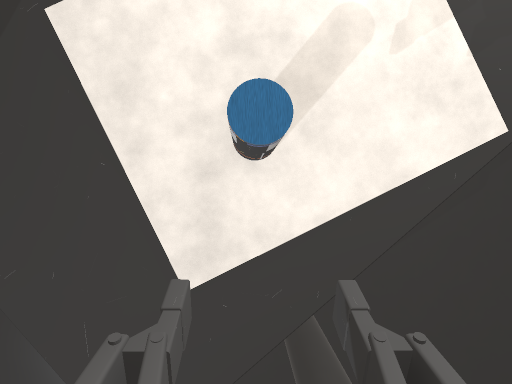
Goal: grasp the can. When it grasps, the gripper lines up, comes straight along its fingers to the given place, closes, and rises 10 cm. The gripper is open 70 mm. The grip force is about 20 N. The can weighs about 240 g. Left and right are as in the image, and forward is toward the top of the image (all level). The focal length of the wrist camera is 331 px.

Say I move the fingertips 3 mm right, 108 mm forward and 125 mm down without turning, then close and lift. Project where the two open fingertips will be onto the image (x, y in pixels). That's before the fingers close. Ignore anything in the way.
(218, 126) and (299, 128)

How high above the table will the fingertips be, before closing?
111 mm

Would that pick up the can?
Yes.

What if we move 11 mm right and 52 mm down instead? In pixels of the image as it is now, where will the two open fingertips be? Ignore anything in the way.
(221, 273) and (329, 273)
